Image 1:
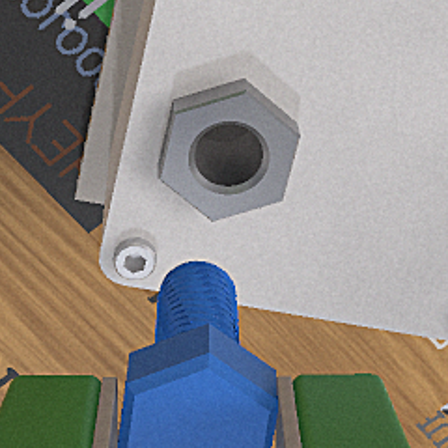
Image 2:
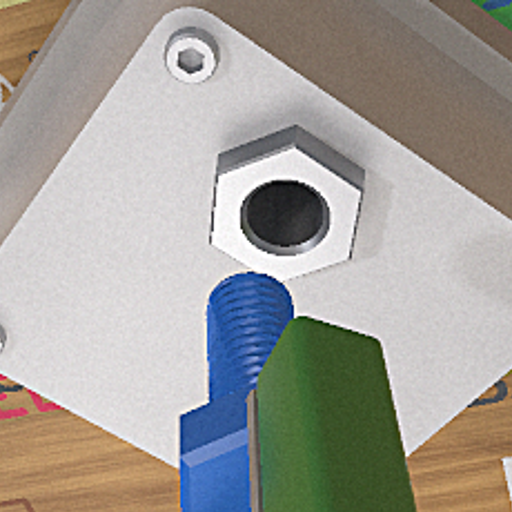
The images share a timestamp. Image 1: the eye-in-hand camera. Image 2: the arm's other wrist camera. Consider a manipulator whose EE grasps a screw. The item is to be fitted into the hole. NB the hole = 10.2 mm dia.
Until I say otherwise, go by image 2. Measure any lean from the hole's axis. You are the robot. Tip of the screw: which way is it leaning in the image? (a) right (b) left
b
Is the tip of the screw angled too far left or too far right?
Too far left
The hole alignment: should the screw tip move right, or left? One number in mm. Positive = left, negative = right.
-3
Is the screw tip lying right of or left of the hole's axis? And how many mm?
Left, 3 mm
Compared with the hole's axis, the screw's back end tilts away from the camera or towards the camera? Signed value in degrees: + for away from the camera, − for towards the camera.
0
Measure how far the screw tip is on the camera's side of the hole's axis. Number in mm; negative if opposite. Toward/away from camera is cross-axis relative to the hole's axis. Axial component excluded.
7
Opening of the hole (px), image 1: (229, 158)
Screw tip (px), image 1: (197, 294)
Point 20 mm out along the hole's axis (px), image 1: (237, 228)
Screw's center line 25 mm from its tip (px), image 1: (197, 411)
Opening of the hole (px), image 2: (284, 218)
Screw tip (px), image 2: (249, 304)
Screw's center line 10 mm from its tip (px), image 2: (252, 363)
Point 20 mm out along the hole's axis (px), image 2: (276, 316)
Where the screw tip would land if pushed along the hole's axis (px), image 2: (263, 170)
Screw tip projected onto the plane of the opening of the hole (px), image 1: (191, 191)
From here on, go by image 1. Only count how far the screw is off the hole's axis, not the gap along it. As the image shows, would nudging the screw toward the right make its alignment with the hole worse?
No
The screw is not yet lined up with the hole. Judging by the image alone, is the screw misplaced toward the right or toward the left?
Toward the left
